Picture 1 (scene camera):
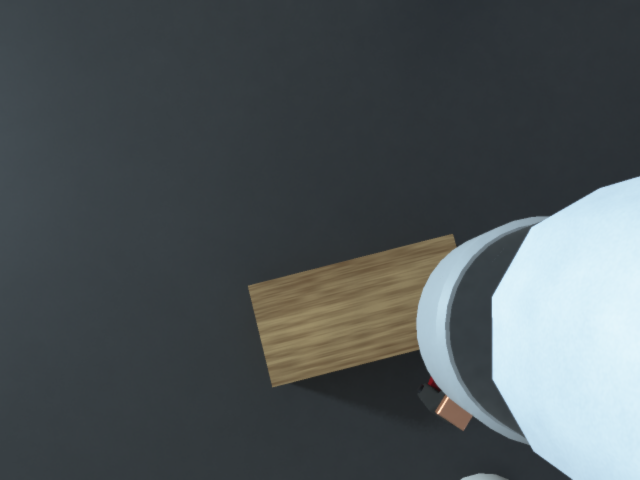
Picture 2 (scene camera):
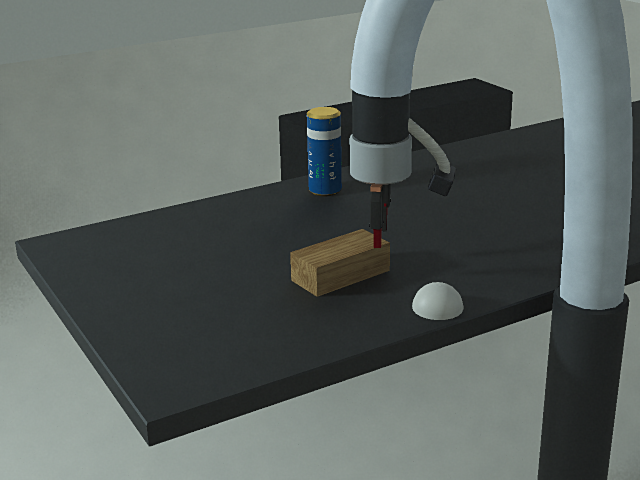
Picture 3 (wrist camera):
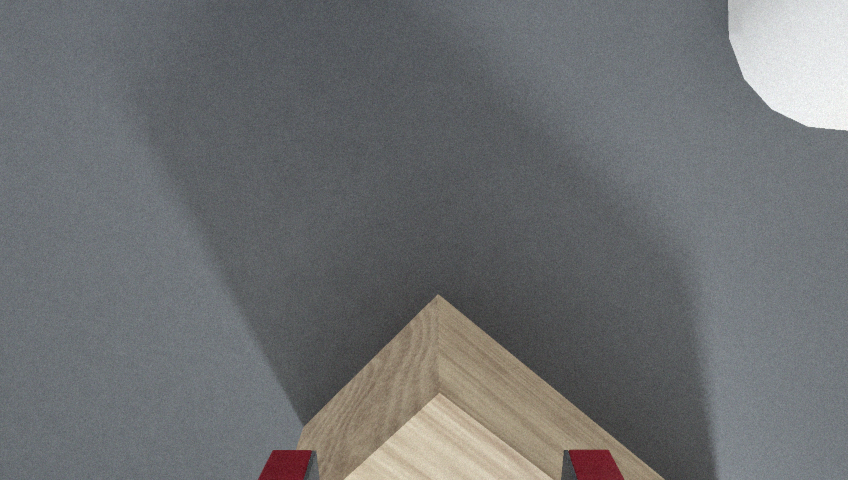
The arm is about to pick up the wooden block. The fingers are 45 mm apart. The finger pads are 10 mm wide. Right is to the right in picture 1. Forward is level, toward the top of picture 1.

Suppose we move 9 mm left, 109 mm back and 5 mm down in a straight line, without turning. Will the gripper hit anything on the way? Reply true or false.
false
